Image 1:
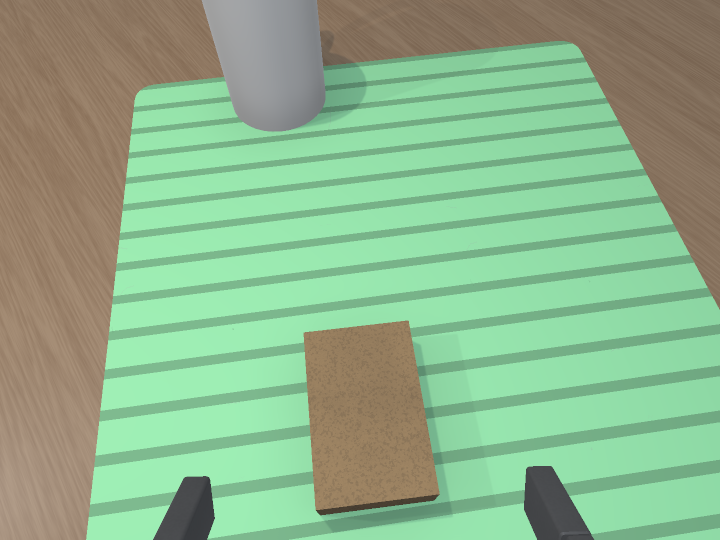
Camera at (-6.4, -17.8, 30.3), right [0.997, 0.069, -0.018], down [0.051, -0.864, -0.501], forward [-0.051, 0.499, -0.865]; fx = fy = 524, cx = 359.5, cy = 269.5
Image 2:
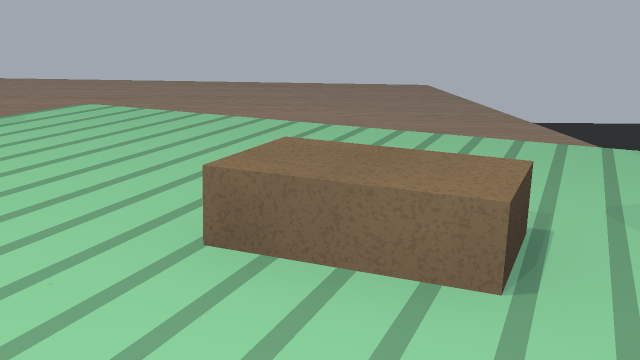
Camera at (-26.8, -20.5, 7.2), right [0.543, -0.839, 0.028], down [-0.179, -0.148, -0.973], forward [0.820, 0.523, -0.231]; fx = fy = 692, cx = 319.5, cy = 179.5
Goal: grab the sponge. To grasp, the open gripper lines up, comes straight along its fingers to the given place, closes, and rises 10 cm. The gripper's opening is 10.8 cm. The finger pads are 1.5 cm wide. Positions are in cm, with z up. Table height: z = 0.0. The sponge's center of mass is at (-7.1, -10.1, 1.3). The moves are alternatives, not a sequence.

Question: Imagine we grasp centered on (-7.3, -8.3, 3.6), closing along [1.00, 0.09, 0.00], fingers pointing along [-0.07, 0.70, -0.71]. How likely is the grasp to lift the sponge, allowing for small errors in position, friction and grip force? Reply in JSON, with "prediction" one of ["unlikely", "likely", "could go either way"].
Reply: {"prediction": "unlikely"}

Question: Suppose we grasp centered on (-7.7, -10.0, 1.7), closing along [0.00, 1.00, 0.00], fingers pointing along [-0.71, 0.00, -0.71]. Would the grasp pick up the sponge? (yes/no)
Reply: yes

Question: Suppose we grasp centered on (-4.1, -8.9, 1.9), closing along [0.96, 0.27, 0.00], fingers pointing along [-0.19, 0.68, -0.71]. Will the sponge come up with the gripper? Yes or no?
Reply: No

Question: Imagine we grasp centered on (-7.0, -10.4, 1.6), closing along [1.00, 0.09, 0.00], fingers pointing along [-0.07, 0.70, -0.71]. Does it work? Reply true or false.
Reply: true

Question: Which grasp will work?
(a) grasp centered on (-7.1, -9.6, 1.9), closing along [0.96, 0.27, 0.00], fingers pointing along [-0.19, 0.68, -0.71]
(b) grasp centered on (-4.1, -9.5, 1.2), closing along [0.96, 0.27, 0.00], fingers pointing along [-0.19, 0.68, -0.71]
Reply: (a)

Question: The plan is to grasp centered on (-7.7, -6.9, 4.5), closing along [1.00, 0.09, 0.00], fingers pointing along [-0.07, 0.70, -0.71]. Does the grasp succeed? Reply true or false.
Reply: false

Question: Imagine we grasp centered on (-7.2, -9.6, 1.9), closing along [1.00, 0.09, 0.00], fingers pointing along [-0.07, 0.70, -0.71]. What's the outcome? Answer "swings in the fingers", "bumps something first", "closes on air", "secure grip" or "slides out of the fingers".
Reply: secure grip

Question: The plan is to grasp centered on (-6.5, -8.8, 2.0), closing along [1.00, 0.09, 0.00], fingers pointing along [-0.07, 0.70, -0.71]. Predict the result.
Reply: It's held firmly, and lifts cleanly.
